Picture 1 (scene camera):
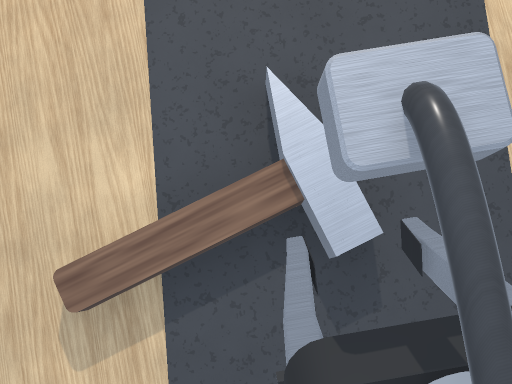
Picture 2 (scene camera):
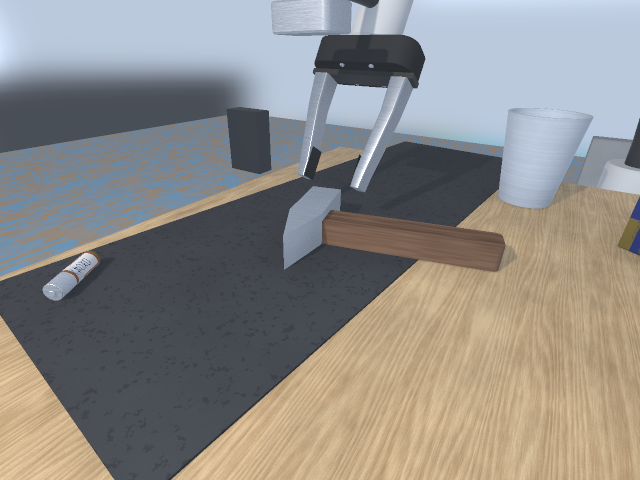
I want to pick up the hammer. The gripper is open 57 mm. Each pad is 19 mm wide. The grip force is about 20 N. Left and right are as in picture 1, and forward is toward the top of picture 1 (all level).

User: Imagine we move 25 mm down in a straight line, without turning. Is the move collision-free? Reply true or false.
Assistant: true
